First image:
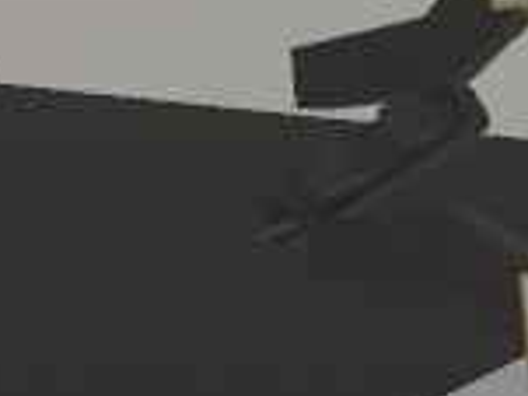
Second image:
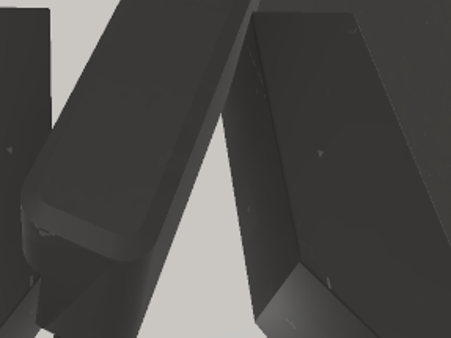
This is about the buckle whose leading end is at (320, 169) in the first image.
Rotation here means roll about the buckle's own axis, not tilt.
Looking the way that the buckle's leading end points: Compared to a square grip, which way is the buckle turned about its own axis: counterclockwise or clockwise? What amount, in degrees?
25.5 degrees clockwise
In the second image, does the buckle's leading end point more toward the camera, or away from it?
Away
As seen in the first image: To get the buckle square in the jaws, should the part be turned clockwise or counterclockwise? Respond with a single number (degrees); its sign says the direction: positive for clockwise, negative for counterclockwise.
25.5
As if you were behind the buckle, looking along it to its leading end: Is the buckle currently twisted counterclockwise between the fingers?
No
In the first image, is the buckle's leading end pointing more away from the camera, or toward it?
Toward
